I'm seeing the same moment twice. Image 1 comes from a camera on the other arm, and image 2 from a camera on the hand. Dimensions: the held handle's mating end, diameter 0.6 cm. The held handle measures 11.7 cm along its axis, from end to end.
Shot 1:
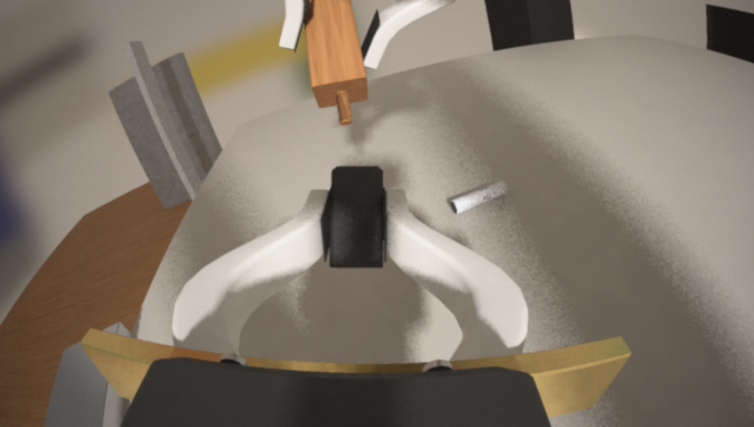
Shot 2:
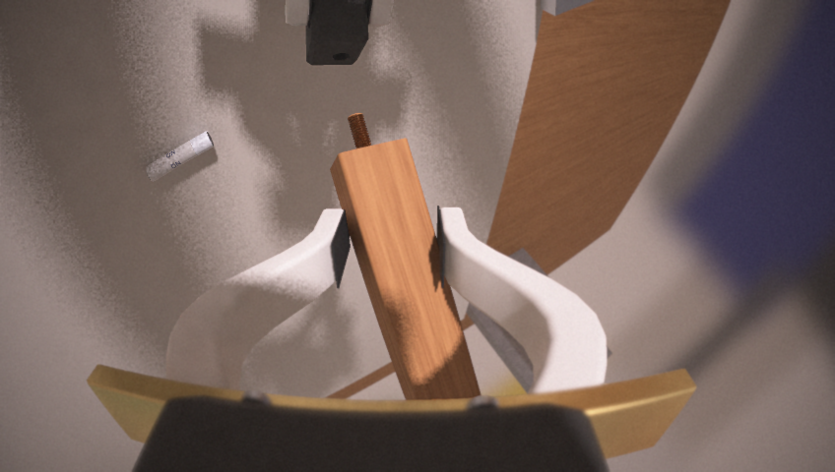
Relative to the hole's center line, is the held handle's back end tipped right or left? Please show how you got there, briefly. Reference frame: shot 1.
Tip at (346, 123)
50 mm back along its center line: (331, 33)
If it were straight, that would be at (350, 36)
The difference has a component of 18.2 px left
At about 2.0 px/mm, that's 18.2 / 2.0 = 9.1 mm
Its back end leans asin(9.1 / 50) = 10° that way, so its tip points right
=> left
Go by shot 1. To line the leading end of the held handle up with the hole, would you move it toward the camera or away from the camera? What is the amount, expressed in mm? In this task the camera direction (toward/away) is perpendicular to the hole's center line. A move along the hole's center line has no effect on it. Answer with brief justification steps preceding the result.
Shot 1: tip at (346, 123), hole at (353, 175)
Shot 2: tip at (355, 115), hole at (341, 57)
Let g be the gap along the axis, d the offset away from shot 1's camera, and s the offset to the right in shot 1
s ≈ -3.6 mm
In shot 1 it looks 23.2 mm out along the axis: 0.96 g - 0.28 d = 23.2
In shot 2 it looks 21.6 mm out along the axis: 0.91 g + 0.41 d - 0.05 s = 21.6
Solving: g = 23.9 mm, d = -0.8 mm
=> away, 0.8 mm
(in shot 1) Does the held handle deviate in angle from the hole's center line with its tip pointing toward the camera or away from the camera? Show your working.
Tip at (346, 123)
50 mm back along its center line: (331, 33)
If it were straight, that would be at (350, 36)
The difference has a component of 4.2 px toward the camera
At about 1.24 px/mm, that's 4.2 / 1.24 = 3.4 mm
Its back end leans asin(3.4 / 50) = 4° that way, so its tip points away from the camera
=> away
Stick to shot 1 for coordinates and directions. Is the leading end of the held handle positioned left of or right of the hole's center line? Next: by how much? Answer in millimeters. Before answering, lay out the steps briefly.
Tip at (346, 123), hole at (353, 175)
Gap along the axis ≈ 24.0 mm
Pushed straight in, it lands at (344, 174)
Its miss has a component of 8.6 px left
Scale that way ≈ 2.37 px/mm
Offset = 8.6 / 2.37 = 3.6 mm
=> left, 3.6 mm
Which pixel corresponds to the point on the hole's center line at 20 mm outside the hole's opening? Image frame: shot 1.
(354, 132)
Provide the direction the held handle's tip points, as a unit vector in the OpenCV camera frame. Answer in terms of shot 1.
[0.18, 0.98, -0.09]
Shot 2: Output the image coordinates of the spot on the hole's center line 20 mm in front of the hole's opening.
(344, 106)
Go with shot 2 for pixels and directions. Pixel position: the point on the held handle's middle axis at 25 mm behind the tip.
(374, 181)
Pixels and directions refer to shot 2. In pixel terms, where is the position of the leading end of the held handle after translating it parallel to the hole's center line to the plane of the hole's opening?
(351, 55)
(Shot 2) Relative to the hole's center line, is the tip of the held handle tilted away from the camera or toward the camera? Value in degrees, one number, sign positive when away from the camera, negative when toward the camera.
3
